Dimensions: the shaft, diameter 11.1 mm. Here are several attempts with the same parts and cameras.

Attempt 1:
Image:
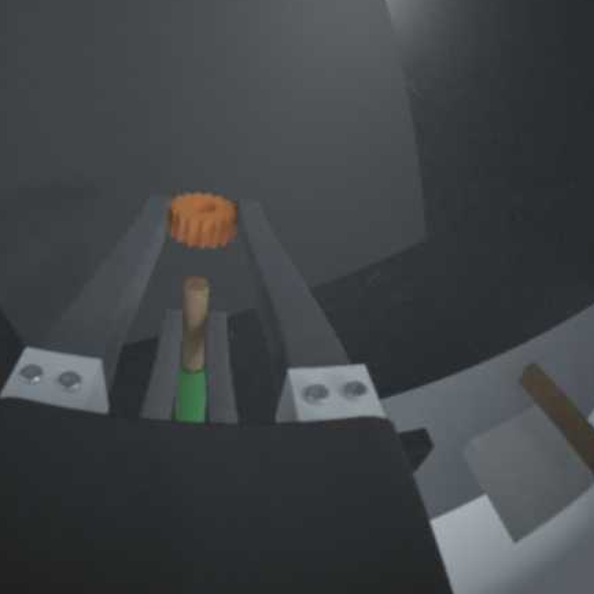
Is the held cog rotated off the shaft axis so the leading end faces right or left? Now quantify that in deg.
left, 4 deg
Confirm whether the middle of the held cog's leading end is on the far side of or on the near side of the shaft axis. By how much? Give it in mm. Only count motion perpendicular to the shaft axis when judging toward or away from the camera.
far side, 2.4 mm
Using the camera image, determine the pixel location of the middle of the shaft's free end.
(196, 284)
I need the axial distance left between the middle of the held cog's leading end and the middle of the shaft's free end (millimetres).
26.7 mm

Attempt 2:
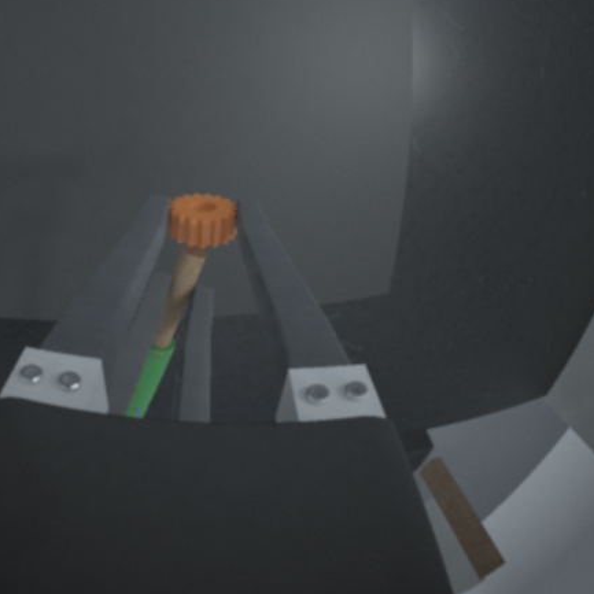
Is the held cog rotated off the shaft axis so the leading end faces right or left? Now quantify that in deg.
right, 16 deg
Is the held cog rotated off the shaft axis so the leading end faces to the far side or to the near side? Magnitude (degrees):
far side, 6 deg
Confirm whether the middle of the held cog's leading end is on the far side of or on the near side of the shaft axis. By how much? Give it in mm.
far side, 2.1 mm
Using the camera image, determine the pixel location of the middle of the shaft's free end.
(194, 250)
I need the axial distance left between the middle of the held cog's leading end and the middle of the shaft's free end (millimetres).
8.9 mm

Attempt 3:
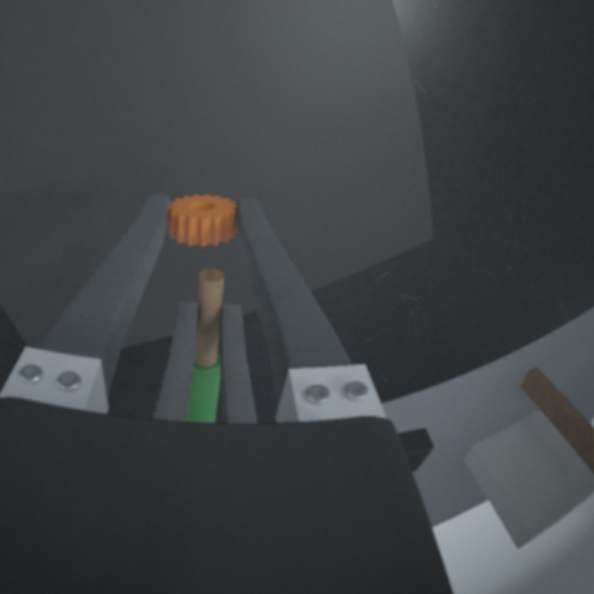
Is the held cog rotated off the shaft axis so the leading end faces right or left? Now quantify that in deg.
right, 3 deg
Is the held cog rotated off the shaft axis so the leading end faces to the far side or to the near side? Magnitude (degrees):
near side, 3 deg
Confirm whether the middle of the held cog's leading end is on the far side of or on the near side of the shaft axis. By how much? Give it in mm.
far side, 2.3 mm
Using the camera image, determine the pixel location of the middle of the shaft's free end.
(211, 275)
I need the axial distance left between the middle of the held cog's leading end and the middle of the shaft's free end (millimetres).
20.8 mm

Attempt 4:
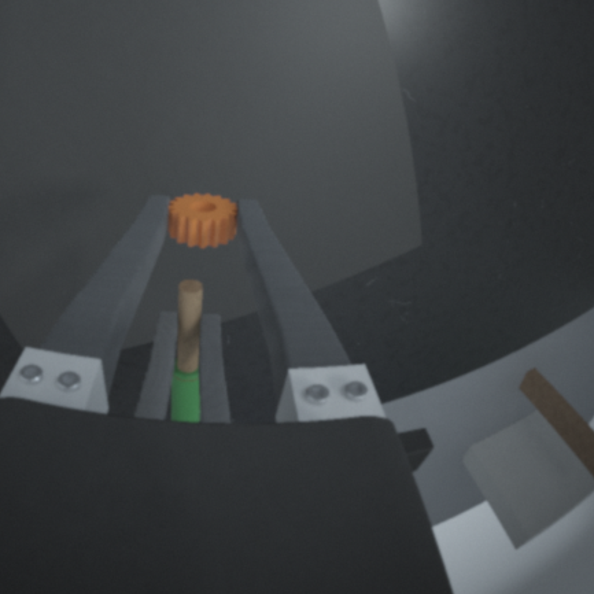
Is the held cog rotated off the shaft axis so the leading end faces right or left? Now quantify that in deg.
0 deg
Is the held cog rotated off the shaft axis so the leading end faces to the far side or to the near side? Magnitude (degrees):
0 deg
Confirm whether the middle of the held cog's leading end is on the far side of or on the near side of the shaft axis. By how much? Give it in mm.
0.0 mm
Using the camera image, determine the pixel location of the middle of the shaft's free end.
(190, 286)
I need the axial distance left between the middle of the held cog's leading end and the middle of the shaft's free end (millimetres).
29.4 mm
